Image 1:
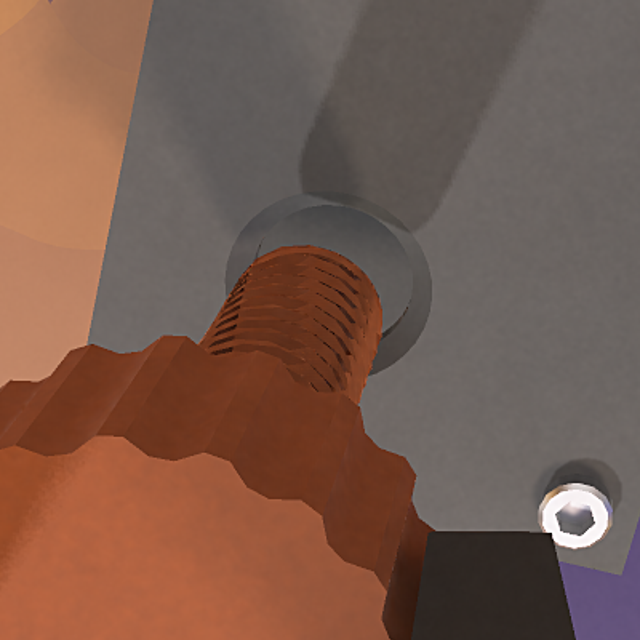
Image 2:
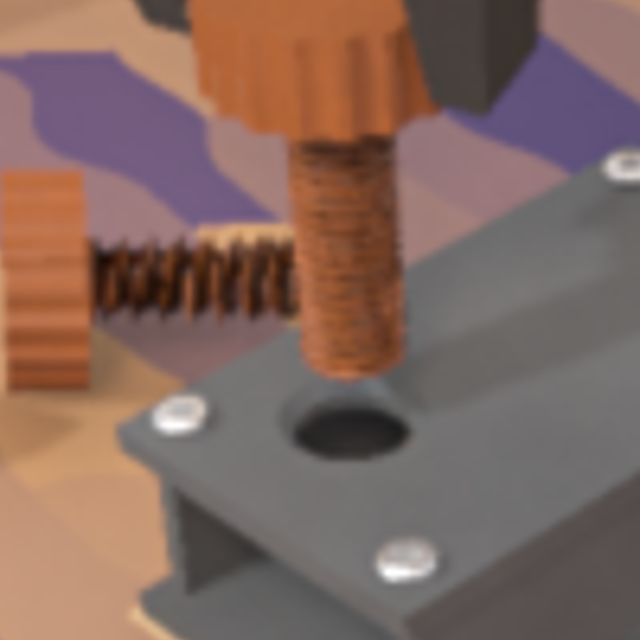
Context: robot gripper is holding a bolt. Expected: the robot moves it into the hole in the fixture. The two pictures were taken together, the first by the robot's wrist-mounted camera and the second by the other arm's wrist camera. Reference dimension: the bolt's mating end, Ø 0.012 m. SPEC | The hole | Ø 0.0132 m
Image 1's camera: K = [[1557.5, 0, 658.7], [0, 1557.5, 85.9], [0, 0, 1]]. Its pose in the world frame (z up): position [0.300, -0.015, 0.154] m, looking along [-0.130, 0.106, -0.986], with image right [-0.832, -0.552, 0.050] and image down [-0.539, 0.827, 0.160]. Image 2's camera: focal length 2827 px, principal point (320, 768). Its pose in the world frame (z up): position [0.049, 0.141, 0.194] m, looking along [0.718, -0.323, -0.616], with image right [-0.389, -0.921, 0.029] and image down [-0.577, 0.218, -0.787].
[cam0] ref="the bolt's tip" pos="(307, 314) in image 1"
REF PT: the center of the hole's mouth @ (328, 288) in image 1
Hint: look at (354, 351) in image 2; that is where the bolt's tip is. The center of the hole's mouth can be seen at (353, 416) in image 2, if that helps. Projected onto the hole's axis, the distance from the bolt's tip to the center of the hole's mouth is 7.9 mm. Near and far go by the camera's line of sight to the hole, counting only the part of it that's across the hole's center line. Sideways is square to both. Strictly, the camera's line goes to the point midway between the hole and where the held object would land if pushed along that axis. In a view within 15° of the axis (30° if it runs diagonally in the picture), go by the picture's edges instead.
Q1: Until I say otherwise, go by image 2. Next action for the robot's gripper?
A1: Move the bolt 0.7 mm left and 1.1 mm towards the camera. Then slide it straight in.
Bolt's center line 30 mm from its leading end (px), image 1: (205, 529)
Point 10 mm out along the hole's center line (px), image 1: (304, 341)
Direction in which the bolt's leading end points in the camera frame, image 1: [-0.02, -0.28, 0.96]
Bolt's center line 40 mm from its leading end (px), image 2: (333, 20)
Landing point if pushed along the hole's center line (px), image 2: (358, 410)
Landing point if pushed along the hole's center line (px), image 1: (327, 273)
